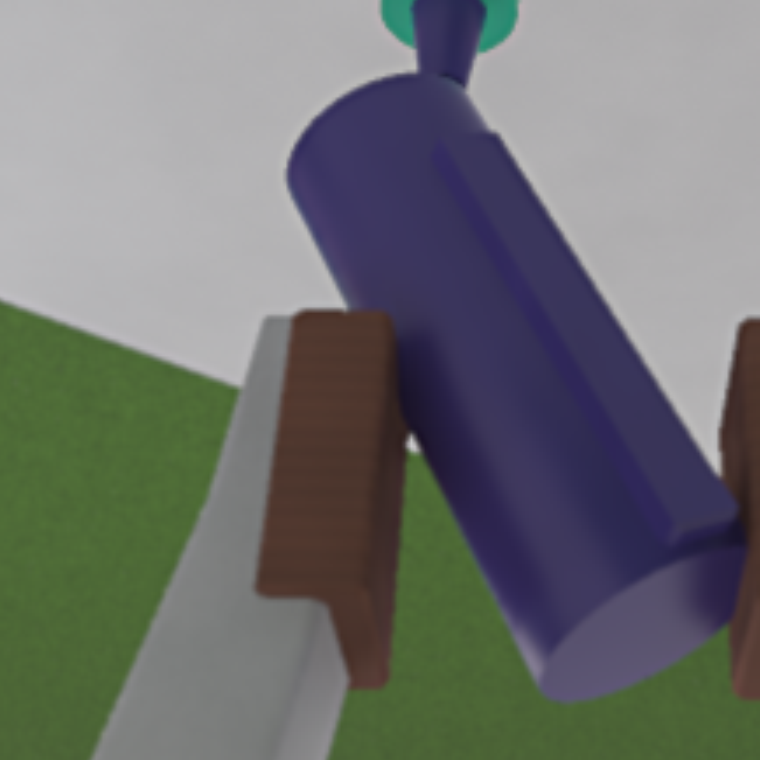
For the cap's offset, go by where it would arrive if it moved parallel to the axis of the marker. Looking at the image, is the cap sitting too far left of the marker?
Yes
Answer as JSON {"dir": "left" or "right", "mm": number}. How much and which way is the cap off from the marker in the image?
{"dir": "left", "mm": 5.2}
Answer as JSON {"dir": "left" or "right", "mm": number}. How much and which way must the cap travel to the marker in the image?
{"dir": "right", "mm": 5.2}
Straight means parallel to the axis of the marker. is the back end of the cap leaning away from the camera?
no
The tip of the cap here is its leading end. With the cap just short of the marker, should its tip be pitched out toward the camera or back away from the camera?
Out toward the camera
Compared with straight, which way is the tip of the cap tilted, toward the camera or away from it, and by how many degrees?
Away from the camera, 7°
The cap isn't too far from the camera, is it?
Yes, it is.
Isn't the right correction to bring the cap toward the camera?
Yes
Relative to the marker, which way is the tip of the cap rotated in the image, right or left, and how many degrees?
Left, 27 degrees
